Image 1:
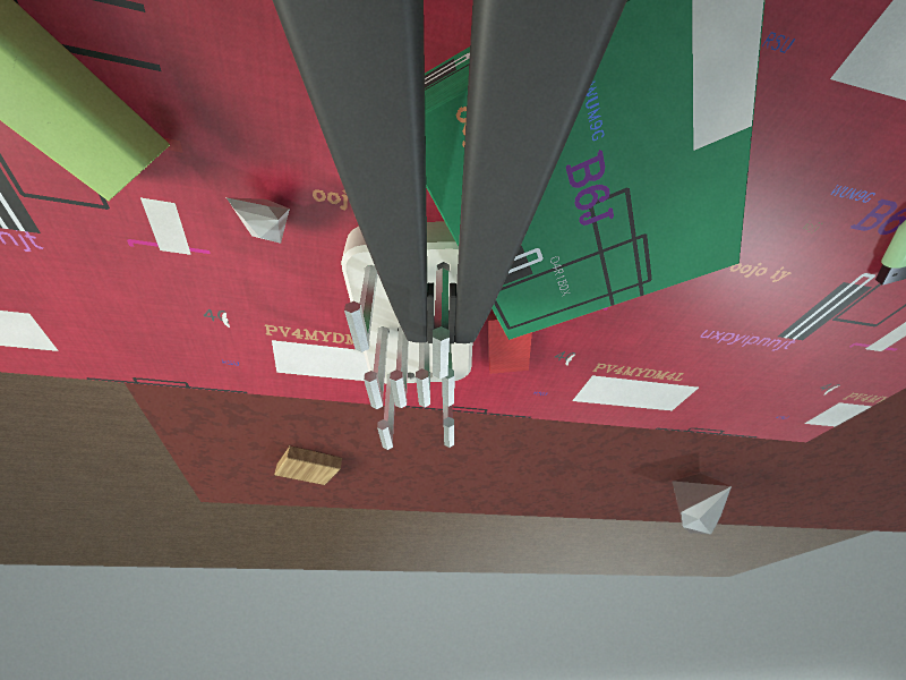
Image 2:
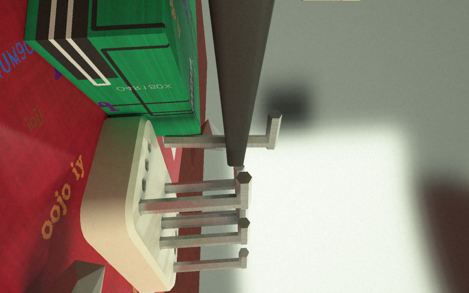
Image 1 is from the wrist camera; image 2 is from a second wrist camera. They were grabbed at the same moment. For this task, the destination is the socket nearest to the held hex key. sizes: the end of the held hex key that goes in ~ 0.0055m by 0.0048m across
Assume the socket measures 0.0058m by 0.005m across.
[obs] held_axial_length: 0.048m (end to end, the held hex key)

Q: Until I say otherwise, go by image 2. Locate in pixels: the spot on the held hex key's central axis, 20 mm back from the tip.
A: [211, 141]

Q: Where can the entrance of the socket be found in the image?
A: [149, 146]

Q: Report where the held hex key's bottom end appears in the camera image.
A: [164, 141]

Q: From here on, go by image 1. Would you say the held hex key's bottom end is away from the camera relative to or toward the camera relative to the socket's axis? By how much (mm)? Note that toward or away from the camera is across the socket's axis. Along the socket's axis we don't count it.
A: Toward, 3.2 mm

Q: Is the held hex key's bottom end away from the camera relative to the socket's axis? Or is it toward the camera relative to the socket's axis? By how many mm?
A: Toward, 3.2 mm

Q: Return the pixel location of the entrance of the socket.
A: [443, 268]

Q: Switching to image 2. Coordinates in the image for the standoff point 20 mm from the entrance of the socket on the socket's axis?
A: [195, 143]

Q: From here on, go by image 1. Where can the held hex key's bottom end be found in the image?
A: [442, 273]

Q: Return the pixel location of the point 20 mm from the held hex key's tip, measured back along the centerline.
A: [441, 309]

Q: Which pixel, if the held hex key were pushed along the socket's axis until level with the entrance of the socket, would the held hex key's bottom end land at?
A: [441, 261]

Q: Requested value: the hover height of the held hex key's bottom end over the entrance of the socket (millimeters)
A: 7.3 mm

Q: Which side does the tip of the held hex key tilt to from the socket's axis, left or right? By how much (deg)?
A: Right, 3°

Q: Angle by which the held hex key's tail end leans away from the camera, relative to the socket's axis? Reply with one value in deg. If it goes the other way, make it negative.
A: +2

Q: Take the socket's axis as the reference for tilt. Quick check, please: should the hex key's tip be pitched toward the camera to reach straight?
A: No

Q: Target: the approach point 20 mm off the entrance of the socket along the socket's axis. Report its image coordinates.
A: [445, 300]

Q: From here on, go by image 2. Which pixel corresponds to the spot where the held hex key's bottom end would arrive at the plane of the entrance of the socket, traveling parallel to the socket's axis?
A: [147, 142]
